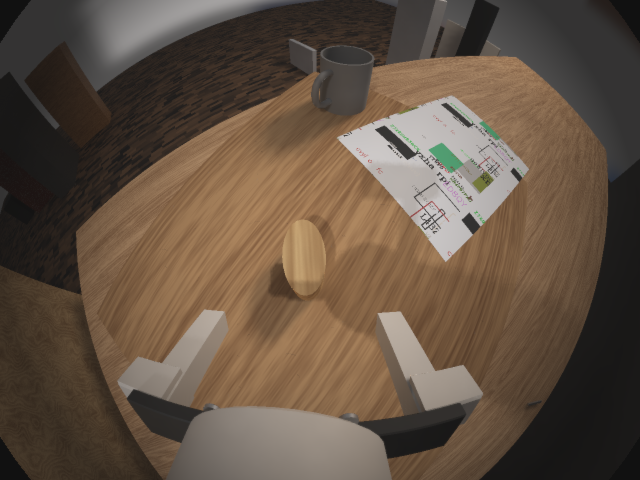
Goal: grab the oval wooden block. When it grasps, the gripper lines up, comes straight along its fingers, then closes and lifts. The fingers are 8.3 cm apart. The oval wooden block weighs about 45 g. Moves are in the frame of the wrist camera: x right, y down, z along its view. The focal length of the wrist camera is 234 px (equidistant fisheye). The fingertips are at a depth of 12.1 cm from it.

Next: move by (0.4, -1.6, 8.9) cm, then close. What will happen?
It's held firmly, and lifts cleanly.

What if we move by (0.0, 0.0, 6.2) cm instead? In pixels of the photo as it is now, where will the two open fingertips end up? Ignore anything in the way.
(255, 295) and (358, 295)

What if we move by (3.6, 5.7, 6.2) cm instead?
(300, 359) and (394, 355)
